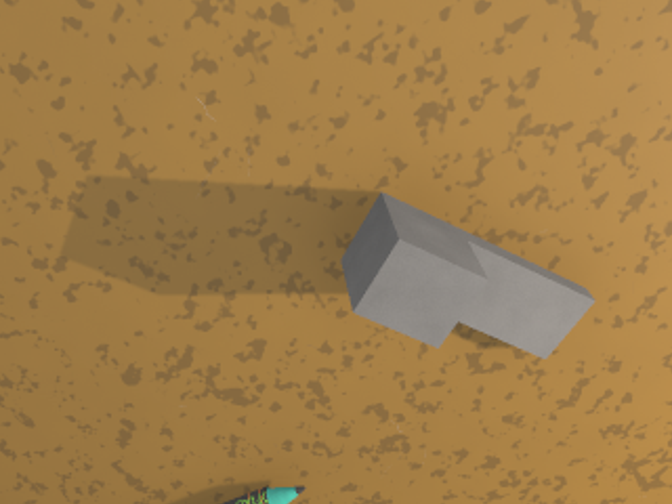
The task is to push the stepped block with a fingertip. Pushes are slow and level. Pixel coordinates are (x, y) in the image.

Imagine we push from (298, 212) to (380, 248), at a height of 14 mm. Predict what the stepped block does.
It slides along with almost no turn.
